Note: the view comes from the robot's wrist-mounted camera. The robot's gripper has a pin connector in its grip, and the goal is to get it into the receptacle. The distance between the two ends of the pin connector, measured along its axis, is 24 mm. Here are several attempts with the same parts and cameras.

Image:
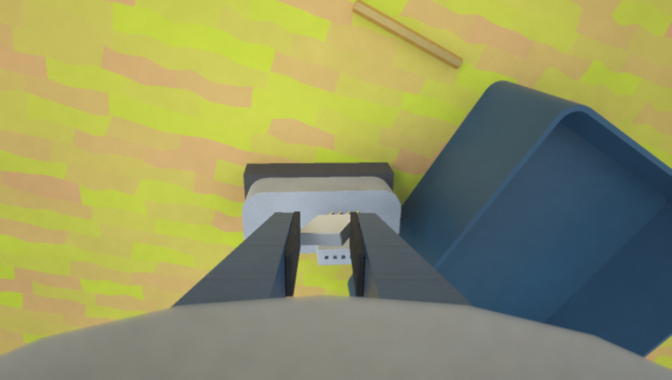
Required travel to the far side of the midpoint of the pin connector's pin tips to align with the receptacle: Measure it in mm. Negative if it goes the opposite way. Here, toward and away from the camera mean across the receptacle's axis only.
22
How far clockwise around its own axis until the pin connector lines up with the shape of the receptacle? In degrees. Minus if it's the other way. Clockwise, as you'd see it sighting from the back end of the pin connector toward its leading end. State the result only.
11
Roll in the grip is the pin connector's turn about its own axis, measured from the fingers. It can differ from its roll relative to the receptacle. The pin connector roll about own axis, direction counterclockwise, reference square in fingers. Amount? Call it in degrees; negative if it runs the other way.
11
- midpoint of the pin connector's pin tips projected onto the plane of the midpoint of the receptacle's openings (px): (343,206)

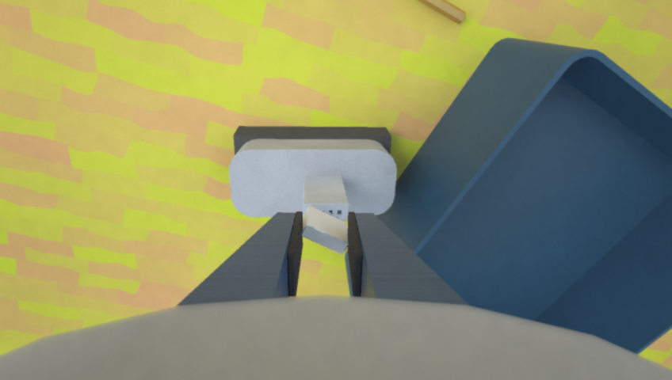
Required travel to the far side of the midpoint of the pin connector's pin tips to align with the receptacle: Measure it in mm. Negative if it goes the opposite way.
2
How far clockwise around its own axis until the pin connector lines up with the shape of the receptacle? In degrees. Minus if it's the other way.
-26
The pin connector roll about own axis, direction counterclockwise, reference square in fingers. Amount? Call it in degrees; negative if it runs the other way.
-26
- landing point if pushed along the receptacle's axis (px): (324,208)

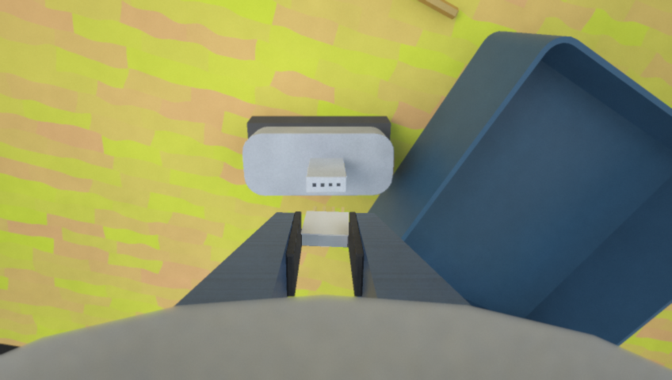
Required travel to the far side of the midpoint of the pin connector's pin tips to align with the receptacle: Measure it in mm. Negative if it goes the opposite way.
-2
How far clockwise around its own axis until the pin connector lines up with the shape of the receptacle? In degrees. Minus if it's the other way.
-1
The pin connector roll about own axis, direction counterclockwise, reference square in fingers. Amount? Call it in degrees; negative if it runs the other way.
0
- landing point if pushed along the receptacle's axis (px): (328,188)

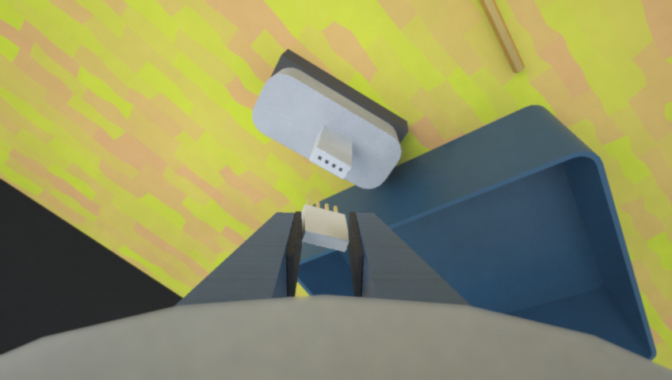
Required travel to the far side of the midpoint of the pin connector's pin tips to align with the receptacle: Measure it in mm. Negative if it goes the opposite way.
-5
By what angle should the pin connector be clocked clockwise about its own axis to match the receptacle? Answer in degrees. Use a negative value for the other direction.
11
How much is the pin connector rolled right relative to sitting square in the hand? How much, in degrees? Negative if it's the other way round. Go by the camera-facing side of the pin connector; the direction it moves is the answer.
18
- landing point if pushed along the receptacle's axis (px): (327,174)

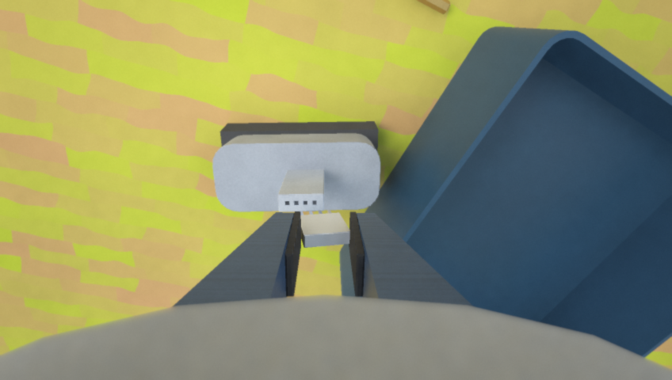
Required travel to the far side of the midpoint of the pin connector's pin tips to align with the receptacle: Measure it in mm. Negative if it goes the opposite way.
-1
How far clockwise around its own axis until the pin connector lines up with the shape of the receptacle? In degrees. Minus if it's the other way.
-2
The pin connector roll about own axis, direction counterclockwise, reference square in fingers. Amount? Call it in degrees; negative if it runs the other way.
0
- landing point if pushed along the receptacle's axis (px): (315,207)
